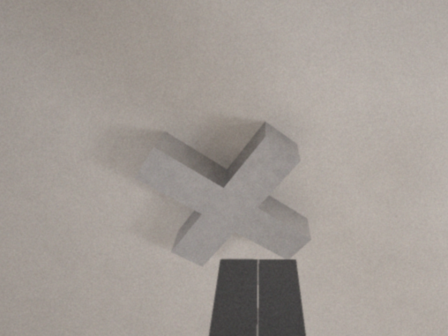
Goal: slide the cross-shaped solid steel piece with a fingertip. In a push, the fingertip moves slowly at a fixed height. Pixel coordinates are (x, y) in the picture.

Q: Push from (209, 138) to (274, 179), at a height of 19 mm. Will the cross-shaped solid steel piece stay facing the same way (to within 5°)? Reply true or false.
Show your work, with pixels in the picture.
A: In the picture, it goes mostly right.
The center of mass is at (230, 200). Projected to the push's height, it's at (230, 205).
The push's line passes above the center of mass.
Pushing right, above the center of mass, turns it clockwise.
Answer: false
